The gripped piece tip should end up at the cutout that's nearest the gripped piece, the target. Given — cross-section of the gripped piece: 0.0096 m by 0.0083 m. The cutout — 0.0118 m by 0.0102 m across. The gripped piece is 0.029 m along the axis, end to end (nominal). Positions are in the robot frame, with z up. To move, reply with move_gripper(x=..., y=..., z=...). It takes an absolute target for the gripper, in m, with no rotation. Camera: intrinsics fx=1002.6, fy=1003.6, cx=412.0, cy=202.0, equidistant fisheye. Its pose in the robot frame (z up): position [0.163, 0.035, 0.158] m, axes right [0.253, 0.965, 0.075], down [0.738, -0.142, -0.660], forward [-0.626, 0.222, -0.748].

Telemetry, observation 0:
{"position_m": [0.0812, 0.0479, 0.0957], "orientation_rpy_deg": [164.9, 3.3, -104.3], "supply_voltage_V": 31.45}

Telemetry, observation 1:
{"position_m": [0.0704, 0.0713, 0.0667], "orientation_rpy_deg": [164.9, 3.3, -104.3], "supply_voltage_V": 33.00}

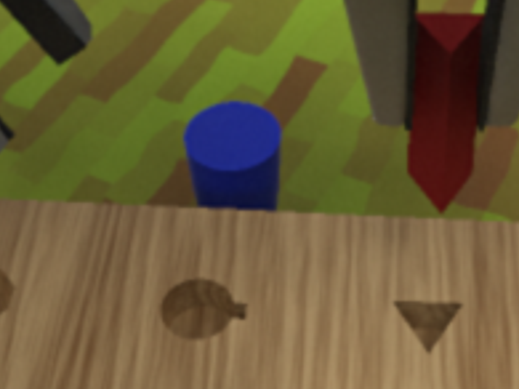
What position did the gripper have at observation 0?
[0.0812, 0.0479, 0.0957]

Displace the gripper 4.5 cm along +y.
move_gripper(x=0.0704, y=0.1163, z=0.0667)

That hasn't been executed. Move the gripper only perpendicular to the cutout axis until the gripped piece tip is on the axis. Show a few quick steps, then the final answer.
Now at [0.0704, 0.0713, 0.0667]
Move by [0.0052, -0.0009, 0.0000]
x: 0.0704 + 0.0052 = 0.0756
y: 0.0713 - 0.0009 = 0.0704
z: 0.0667 + 0.0000 = 0.0667
Answer: move_gripper(x=0.0756, y=0.0704, z=0.0667)

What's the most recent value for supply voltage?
33.00 V
